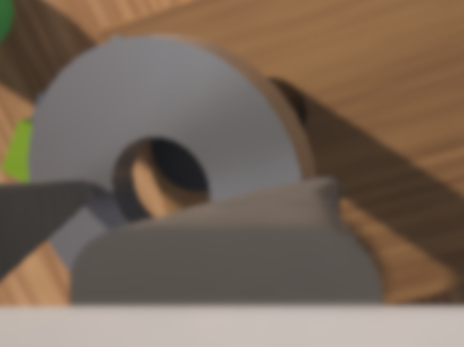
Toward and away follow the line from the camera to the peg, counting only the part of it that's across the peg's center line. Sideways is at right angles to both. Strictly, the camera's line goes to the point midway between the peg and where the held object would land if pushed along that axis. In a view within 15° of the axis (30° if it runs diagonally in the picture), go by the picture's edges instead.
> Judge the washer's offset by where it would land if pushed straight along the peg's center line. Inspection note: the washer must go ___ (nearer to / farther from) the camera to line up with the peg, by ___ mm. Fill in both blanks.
Nearer to, 2.5 mm
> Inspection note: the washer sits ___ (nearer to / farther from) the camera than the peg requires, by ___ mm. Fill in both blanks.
Farther from, 2.5 mm
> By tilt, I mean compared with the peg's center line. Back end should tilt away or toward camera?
toward
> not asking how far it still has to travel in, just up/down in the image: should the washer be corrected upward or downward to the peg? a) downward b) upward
b
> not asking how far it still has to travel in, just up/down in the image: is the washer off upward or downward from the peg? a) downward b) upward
a
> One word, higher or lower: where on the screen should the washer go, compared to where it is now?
higher
